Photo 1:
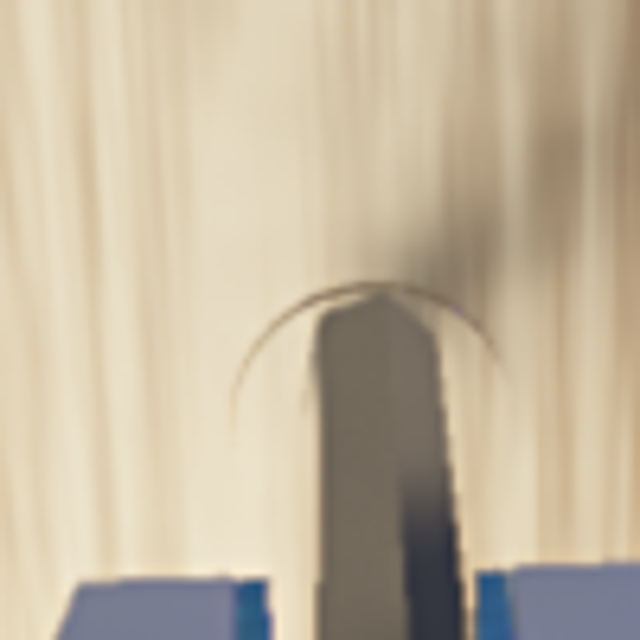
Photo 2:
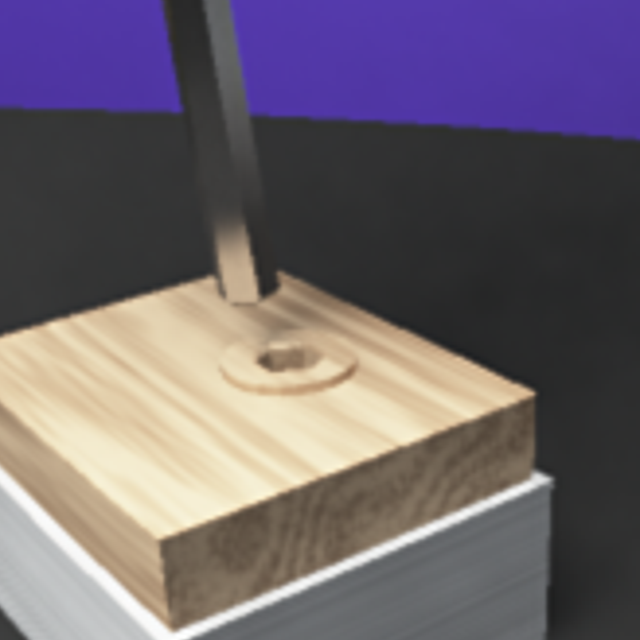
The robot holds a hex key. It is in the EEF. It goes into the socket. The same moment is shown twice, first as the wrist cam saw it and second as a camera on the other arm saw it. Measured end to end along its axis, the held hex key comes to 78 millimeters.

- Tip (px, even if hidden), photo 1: (370, 354)
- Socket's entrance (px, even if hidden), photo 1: (373, 422)
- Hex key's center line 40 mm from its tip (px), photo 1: (381, 611)
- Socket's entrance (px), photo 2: (288, 356)
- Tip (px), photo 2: (250, 294)
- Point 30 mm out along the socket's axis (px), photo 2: (278, 151)
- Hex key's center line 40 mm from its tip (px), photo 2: (199, 23)
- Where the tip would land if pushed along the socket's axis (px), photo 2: (253, 341)
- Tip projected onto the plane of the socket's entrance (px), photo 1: (356, 314)
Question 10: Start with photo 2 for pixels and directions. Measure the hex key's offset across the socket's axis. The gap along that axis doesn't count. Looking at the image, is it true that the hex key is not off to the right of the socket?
Yes
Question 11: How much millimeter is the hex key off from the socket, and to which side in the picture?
4.9 mm to the left
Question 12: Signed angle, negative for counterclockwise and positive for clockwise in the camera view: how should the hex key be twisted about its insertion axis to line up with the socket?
-14°
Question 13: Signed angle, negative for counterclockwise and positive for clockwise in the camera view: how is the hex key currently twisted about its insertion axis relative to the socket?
14°
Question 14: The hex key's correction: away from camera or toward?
Toward the camera.
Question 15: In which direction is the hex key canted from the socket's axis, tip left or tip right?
Right
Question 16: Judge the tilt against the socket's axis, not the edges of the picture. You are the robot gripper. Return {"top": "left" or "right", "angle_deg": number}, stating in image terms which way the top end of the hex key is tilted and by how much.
{"top": "left", "angle_deg": 7}
